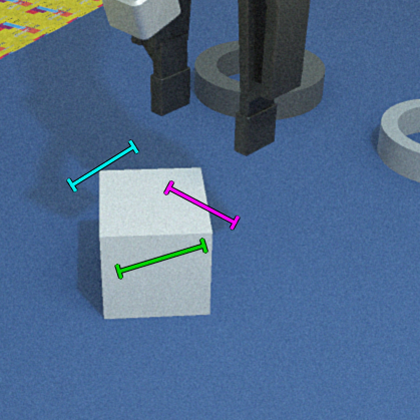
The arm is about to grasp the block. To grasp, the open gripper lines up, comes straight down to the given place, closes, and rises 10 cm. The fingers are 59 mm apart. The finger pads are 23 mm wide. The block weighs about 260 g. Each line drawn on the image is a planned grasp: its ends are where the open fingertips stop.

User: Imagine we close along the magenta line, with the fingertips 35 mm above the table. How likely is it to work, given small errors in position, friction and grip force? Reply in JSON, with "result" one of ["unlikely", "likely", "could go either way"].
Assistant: {"result": "unlikely"}
